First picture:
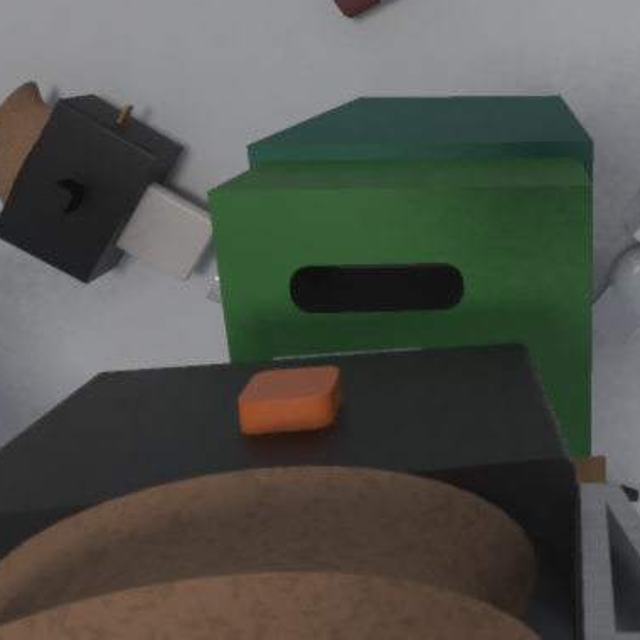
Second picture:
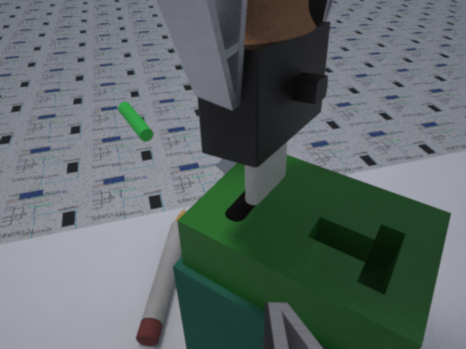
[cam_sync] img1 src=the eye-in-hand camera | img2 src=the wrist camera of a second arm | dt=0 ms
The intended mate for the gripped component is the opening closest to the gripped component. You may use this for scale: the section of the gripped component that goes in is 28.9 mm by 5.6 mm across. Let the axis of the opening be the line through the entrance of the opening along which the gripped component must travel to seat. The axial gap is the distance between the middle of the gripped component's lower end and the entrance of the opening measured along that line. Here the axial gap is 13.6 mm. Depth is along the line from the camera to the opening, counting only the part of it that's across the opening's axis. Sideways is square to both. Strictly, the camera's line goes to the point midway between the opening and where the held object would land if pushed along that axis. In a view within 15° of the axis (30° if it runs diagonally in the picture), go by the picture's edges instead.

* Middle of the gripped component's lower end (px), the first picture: x=349, y=366
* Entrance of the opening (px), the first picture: x=377, y=288
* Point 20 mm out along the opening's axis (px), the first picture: x=355, y=330
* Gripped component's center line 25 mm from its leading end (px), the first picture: x=328, y=427
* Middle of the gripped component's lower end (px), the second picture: x=266, y=188
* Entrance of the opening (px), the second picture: x=249, y=198
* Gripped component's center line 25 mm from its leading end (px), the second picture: x=267, y=134
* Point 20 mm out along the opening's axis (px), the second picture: x=251, y=164
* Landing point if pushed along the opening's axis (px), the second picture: x=264, y=210
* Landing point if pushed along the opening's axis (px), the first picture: x=364, y=335
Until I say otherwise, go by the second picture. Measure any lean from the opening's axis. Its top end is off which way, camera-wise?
Away from the camera.
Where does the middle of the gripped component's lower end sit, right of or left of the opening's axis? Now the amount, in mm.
7 mm right
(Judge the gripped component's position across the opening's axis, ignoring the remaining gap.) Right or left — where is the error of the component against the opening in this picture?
Right
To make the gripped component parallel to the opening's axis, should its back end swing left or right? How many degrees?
3 deg right
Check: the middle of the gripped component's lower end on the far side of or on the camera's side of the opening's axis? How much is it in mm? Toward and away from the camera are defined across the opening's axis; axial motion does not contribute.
7 mm to the camera's side
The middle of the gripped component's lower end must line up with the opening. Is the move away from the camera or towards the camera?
Away
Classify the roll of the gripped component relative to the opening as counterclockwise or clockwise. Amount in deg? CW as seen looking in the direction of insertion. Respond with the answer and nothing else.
0 deg
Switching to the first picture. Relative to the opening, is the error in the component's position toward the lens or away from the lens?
Away from the lens
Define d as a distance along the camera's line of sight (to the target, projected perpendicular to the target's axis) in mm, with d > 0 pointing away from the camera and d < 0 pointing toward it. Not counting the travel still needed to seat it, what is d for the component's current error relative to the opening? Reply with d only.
10
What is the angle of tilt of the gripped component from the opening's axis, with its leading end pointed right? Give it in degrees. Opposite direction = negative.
-2
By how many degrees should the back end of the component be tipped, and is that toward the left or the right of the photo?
2°, toward the left.
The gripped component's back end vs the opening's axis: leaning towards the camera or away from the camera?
Towards
